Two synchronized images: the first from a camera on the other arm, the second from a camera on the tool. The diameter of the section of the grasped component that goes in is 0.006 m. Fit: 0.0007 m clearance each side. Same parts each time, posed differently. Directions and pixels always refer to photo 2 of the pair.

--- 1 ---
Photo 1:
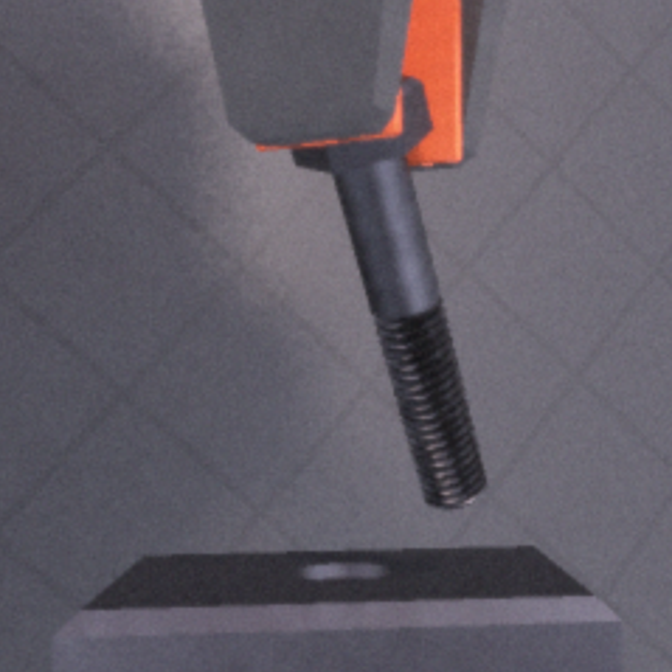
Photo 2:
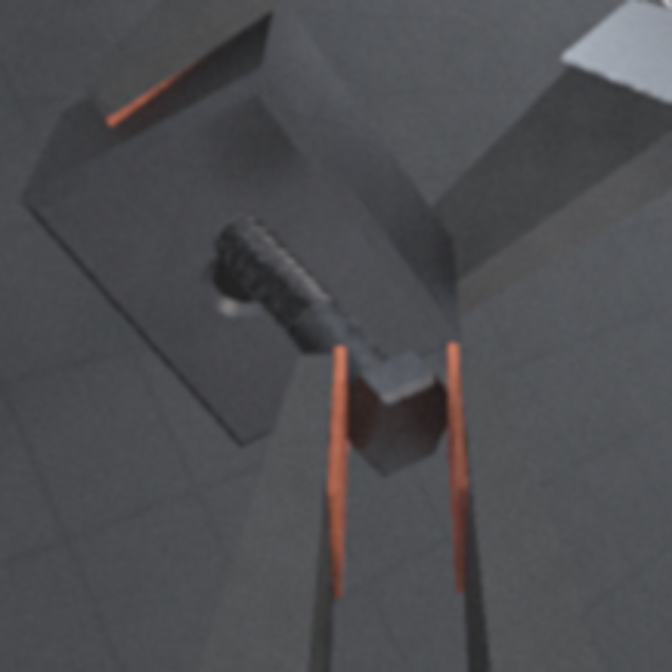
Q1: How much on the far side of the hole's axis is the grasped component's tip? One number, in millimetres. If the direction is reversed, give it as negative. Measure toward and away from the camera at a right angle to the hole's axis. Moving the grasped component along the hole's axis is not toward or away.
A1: -12
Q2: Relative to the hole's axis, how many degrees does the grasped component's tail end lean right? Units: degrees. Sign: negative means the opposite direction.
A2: 30

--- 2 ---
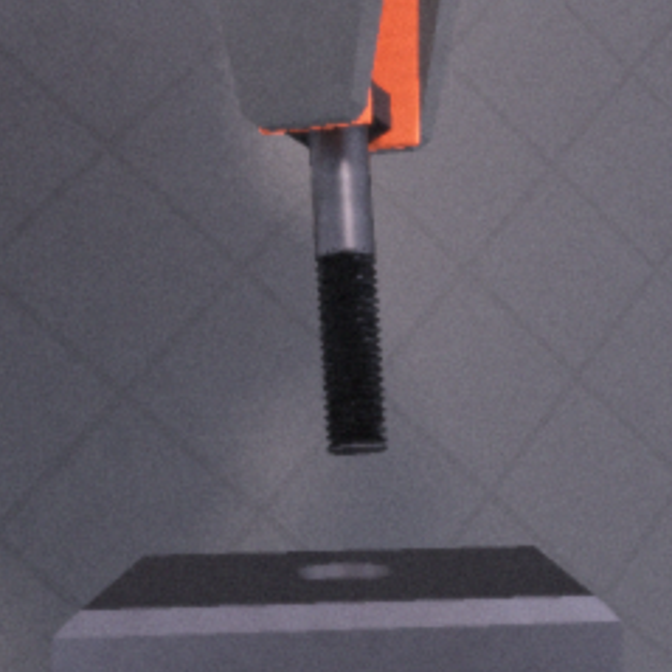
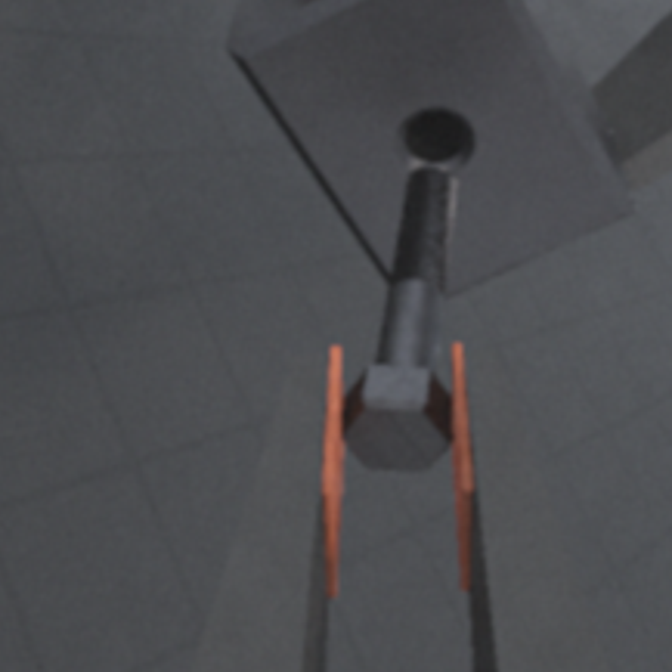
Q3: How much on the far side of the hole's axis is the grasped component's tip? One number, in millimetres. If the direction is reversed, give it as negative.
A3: -1
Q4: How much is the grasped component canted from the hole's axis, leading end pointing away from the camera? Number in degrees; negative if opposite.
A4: -6
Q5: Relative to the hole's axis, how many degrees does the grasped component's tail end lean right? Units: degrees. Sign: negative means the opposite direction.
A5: -8
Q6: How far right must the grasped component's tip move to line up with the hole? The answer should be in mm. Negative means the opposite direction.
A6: 1

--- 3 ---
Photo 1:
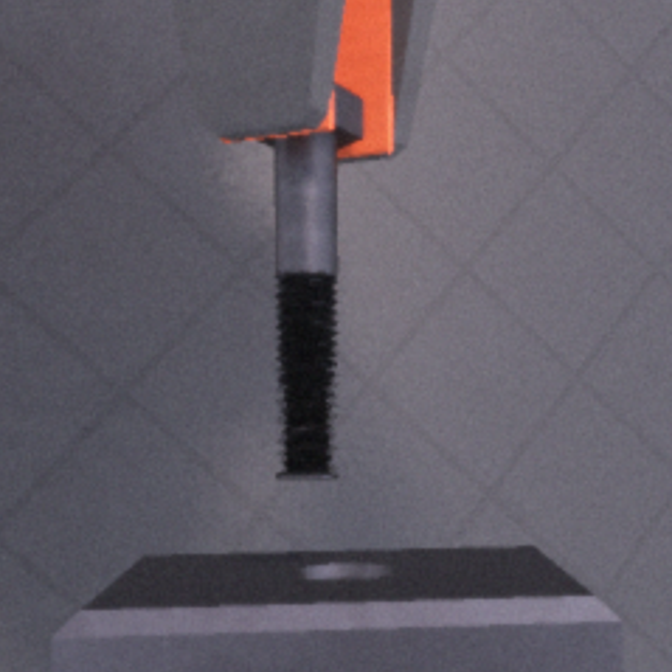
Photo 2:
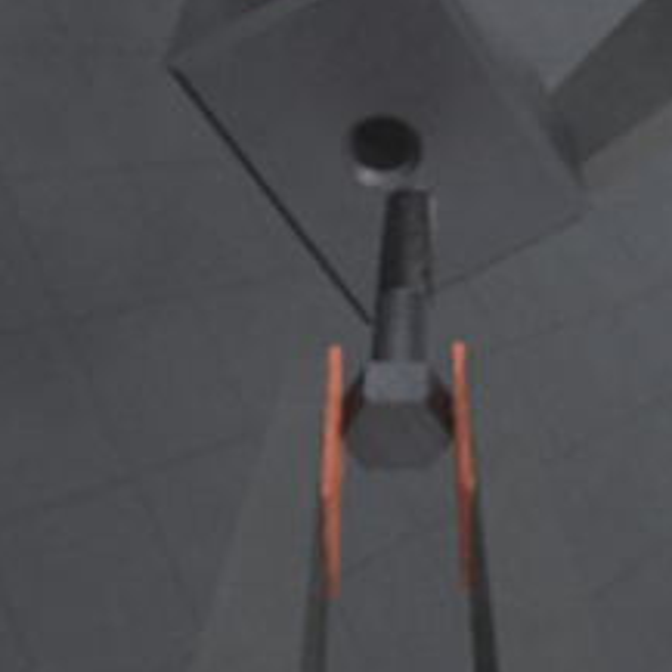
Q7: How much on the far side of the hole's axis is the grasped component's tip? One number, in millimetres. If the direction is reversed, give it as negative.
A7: 2
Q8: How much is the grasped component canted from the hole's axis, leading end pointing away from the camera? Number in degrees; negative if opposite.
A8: -1
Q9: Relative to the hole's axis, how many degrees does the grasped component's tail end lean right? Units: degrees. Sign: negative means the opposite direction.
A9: -3
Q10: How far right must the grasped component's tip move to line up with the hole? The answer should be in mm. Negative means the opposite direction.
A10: -3

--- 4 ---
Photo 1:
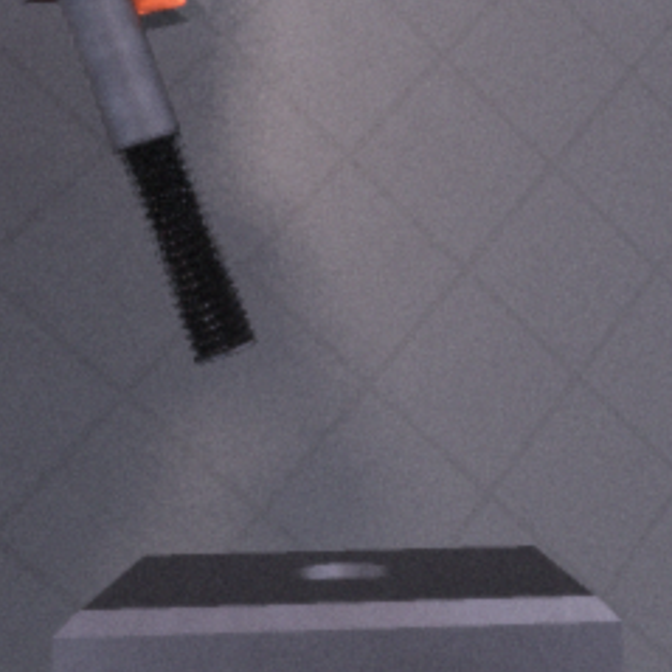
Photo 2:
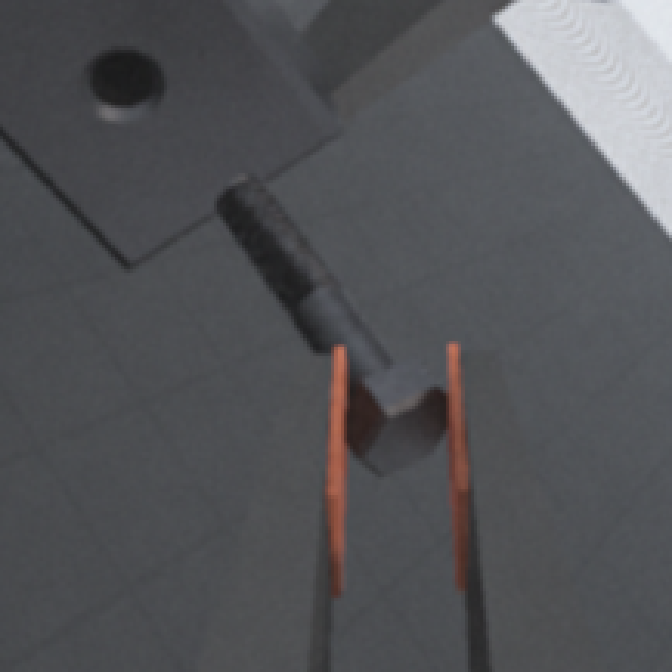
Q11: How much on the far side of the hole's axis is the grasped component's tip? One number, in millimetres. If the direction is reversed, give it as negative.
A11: 5
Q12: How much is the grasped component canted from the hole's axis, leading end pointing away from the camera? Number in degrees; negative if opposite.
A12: -11
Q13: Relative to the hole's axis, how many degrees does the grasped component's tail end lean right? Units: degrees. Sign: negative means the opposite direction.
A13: 19
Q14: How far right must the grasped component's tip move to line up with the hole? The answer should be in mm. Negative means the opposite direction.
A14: -11

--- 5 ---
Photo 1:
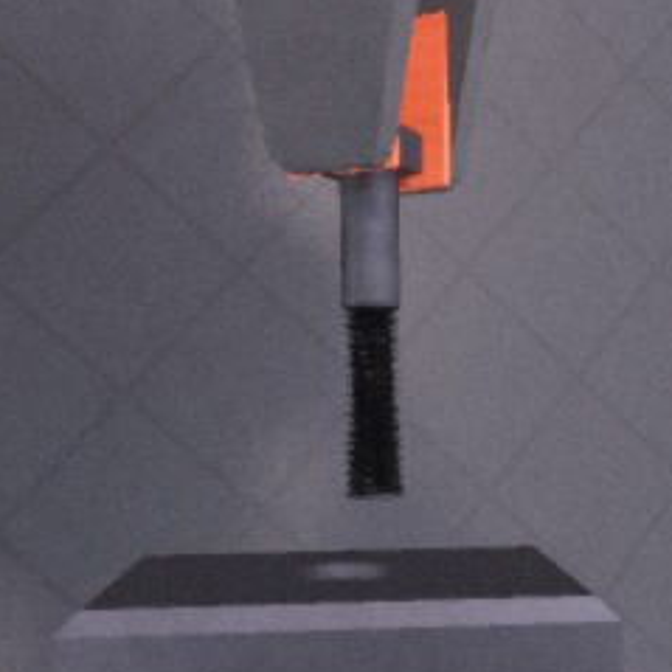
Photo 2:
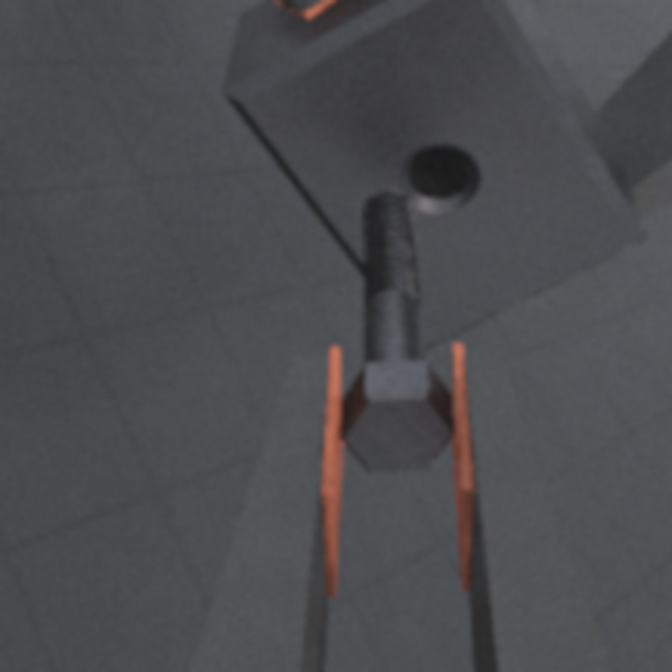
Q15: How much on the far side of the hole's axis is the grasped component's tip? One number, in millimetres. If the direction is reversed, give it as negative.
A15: 0
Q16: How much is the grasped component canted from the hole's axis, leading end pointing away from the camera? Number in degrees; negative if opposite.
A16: 0
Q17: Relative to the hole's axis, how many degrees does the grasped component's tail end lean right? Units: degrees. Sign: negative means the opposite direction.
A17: 1
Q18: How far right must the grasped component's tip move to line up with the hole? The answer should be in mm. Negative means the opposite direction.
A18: 6
